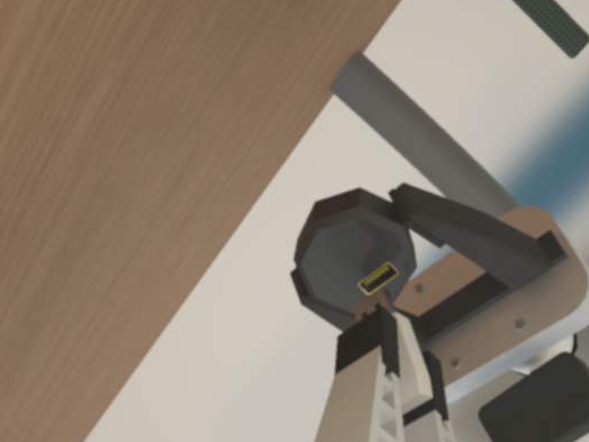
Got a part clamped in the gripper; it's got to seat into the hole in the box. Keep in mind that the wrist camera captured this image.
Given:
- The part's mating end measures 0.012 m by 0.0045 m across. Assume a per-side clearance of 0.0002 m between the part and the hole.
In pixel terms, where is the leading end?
[371, 298]

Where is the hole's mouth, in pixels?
[378, 278]

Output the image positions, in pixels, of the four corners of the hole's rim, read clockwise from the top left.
[358, 284], [388, 262], [398, 272], [368, 294]

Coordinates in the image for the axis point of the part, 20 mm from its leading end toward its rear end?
[387, 350]

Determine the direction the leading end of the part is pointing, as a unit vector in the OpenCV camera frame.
[-0.23, -0.80, 0.55]

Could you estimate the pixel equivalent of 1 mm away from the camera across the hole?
2.6

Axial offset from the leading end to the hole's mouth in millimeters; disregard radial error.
7.4 mm

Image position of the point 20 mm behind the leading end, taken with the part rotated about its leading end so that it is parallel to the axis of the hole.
[371, 339]

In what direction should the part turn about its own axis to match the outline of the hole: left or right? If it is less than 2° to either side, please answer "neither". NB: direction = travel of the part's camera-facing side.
neither

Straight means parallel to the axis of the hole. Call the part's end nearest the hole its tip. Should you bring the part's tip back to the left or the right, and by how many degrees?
The right, 13°

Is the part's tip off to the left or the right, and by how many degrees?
The left, 13°

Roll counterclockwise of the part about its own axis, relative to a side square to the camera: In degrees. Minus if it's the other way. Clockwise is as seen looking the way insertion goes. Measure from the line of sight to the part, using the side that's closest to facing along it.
28

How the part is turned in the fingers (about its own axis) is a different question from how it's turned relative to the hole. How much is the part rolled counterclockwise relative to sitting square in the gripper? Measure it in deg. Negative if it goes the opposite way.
0

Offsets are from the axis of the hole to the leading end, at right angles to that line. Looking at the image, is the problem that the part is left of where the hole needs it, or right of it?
It's left of it.

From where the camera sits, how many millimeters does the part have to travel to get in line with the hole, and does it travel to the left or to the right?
2.5 mm, to the right

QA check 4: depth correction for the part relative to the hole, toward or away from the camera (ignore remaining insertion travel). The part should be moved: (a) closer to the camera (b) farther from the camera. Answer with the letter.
a

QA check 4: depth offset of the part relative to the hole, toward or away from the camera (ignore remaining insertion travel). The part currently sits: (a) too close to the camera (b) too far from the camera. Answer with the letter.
b

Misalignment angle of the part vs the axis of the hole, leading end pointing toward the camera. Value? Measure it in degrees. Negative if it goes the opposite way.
17
